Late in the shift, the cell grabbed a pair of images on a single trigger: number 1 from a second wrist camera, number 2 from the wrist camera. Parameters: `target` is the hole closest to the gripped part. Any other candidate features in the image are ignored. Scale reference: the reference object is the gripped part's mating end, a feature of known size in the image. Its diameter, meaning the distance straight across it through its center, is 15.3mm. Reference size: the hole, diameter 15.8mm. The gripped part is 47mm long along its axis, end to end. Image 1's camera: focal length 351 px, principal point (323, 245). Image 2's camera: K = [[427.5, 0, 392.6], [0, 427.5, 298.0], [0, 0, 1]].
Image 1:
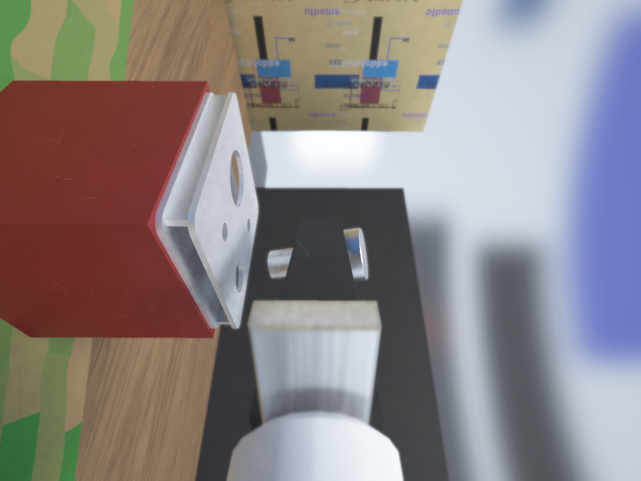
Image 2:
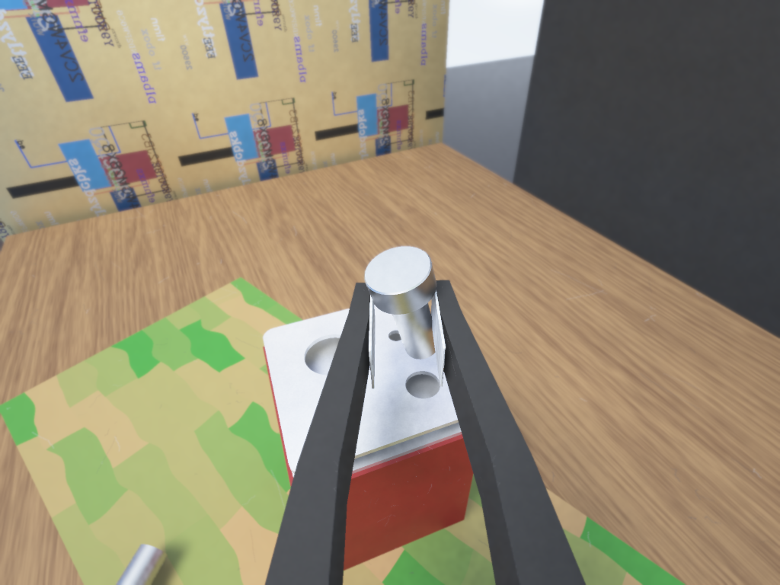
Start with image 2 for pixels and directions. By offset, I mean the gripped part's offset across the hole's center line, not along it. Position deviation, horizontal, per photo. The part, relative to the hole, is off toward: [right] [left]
Left

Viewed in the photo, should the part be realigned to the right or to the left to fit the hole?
Right

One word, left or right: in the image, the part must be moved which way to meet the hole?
right

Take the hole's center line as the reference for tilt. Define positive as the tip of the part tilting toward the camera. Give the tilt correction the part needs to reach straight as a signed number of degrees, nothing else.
7

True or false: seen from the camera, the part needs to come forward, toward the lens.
True

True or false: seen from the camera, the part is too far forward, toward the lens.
False

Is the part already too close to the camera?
No

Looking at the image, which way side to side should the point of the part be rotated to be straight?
Left

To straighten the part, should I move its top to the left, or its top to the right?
Top to the right

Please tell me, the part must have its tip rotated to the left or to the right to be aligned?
To the left.
